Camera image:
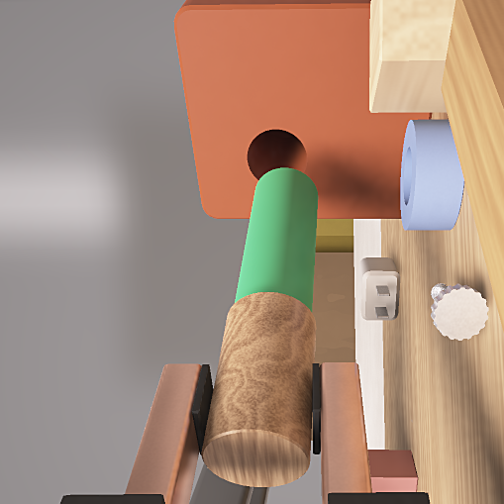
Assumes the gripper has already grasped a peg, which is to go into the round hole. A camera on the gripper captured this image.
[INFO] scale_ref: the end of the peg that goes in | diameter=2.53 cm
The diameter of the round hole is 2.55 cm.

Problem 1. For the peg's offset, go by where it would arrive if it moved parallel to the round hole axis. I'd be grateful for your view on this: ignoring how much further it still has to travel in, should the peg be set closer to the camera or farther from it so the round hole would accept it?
closer
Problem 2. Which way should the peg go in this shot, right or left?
It should go left.
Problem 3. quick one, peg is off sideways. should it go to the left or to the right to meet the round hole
to the left
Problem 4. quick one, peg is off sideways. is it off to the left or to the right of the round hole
to the right
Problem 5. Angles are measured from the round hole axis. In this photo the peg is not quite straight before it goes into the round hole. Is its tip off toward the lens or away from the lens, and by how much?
Toward the lens, 5°
